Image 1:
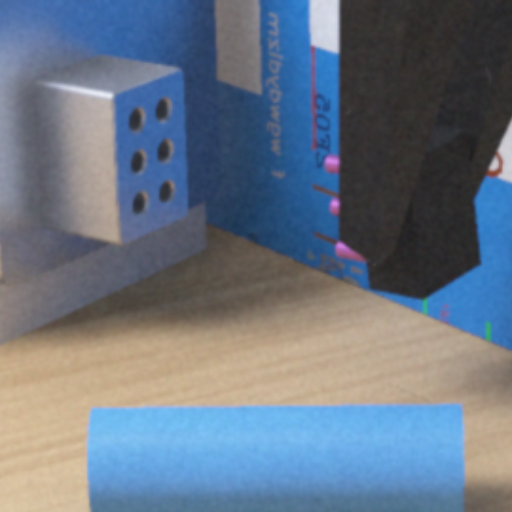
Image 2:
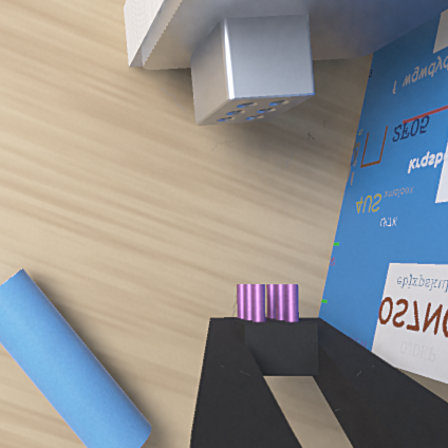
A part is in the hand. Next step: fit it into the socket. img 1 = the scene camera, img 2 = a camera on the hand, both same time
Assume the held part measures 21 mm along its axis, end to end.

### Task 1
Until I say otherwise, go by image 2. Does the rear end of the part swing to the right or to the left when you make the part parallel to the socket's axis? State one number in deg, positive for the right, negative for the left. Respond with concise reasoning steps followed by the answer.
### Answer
Leading end at [265, 284]
20 mm back along its center line: [267, 363]
If it were straight, that would be at [272, 362]
The difference has a component of 5.6 px to the left
At about 4.07 px/mm, that's 5.6 / 4.07 = 1.4 mm
Its rear end leans asin(1.4 / 20) = 4° that way, so its leading end points to the right
Answer: 4
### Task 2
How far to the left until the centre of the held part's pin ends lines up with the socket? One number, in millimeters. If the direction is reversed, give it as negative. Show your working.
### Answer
Leading end at [265, 284], socket at [250, 111]
Gap along the axis ≈ 44.1 mm
Pushed straight in, it lands at [250, 112]
Its miss has a component of 0.5 px to the left
Scale that way ≈ 4.07 px/mm
Offset = 0.5 / 4.07 = 0.1 mm
Answer: -0.1
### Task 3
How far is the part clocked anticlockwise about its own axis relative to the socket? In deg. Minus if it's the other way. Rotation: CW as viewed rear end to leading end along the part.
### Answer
6
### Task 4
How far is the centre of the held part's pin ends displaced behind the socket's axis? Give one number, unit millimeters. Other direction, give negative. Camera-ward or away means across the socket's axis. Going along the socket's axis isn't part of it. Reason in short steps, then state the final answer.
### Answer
Image 2: leading end at [265, 284], socket at [250, 111]
Image 1: leading end at [350, 198], socket at [152, 157]
Let g be the gap along the axis, d the offset away from image 2's camera, and s the offset to the right in image 2
s ≈ -0.1 mm
In image 2 it looks 43.4 mm out along the axis: 0.98 g + 0.19 d = 43.4
In image 1 it looks 0.3 mm across the axis (down is positive): 0.74 d - 0.68 s = 0.3
Solving: g = 44.2 mm, d = 0.3 mm
Answer: 0.3
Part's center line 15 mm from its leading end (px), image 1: [417, 210]
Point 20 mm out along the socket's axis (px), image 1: [239, 174]
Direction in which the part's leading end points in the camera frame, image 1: [-0.78, -0.20, 0.60]
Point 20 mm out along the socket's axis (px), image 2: [257, 190]
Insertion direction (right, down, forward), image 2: [-0.09, -1.00, 0.00]
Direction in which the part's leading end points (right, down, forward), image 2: [0.00, -1.00, 0.06]
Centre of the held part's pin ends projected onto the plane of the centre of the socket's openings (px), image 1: [152, 158]
